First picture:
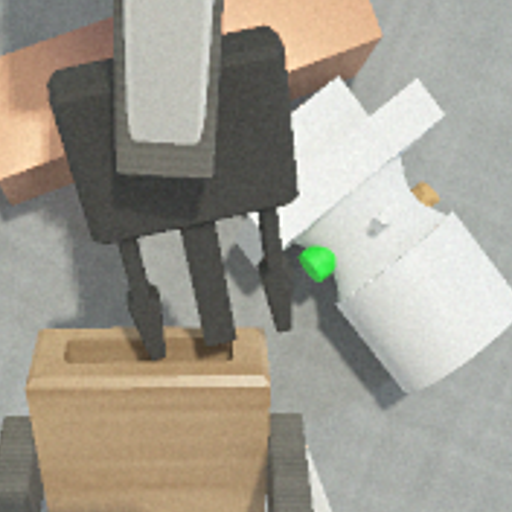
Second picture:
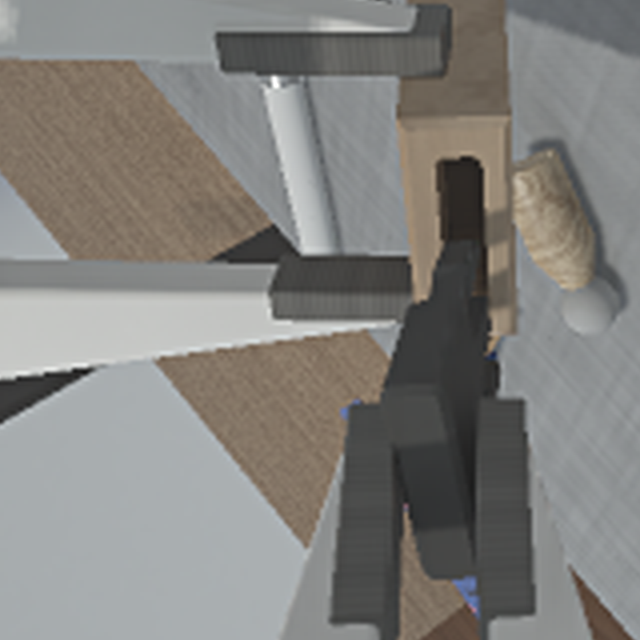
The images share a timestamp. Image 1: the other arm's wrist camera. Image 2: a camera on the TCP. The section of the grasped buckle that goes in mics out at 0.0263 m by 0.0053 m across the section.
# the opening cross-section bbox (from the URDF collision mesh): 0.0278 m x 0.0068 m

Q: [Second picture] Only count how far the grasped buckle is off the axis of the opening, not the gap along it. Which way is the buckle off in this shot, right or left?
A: It's off to the right.
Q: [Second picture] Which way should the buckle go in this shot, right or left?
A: It should go left.
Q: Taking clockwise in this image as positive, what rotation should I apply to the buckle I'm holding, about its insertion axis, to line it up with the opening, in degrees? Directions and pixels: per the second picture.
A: +7°
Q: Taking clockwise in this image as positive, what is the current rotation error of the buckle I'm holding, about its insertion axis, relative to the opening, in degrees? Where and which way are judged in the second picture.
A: -7°
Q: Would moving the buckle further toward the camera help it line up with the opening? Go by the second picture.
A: Yes
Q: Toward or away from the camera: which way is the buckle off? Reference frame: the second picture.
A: Away from the camera
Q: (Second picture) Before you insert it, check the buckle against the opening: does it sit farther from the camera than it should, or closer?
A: Farther
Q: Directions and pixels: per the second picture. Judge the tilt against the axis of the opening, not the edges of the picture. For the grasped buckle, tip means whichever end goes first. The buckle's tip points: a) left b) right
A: b
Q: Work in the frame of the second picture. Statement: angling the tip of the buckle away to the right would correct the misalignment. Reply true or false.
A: false
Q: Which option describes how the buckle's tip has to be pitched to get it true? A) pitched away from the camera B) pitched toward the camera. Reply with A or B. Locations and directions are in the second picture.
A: B
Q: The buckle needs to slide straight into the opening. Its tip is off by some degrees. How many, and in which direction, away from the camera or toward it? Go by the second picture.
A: 9 degrees, away from the camera.
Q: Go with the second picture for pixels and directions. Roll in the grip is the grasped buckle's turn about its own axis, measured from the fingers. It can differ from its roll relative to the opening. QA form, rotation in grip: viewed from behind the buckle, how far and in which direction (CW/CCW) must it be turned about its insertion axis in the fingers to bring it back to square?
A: 7° CW
